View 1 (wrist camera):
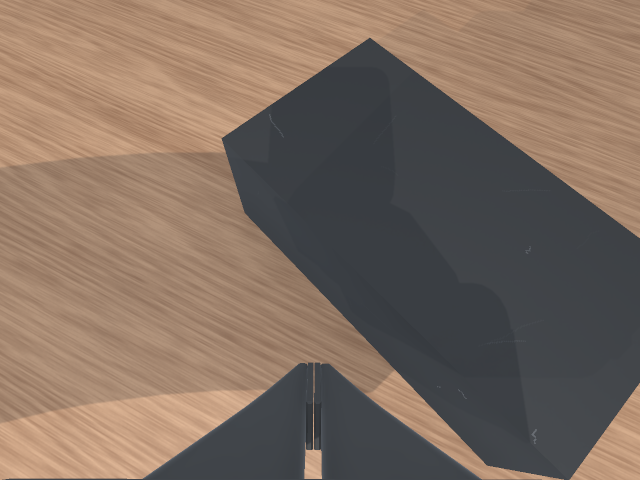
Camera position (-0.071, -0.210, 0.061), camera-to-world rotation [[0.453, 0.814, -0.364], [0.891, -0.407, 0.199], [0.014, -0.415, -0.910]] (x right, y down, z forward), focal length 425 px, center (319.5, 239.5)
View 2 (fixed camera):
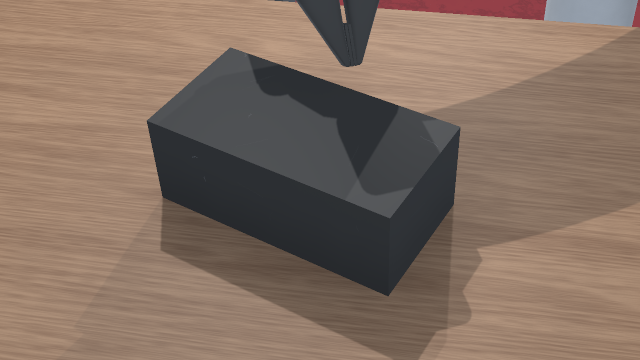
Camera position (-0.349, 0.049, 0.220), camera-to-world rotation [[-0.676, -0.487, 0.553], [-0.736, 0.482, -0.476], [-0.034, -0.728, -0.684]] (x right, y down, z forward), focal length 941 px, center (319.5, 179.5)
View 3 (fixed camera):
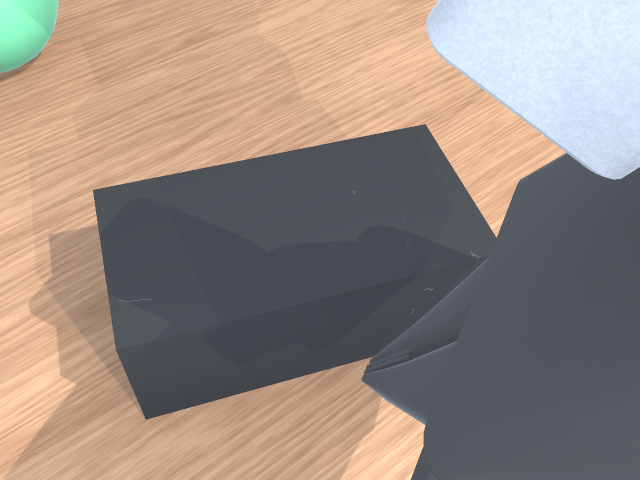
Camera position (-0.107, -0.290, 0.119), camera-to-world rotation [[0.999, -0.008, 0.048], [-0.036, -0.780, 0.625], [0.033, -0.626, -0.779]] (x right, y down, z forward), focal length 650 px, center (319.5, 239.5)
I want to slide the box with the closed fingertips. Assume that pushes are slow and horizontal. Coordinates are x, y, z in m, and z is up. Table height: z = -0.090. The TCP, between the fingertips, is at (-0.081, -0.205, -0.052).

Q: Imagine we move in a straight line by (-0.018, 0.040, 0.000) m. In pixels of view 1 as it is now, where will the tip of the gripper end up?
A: (410, 258)

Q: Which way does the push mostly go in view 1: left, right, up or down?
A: up

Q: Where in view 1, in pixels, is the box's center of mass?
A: (426, 242)

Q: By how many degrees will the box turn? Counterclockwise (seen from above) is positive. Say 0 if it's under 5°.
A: 0

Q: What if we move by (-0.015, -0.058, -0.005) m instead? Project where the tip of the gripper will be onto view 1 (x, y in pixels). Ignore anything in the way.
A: (78, 437)

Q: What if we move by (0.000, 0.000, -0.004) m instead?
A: (313, 384)
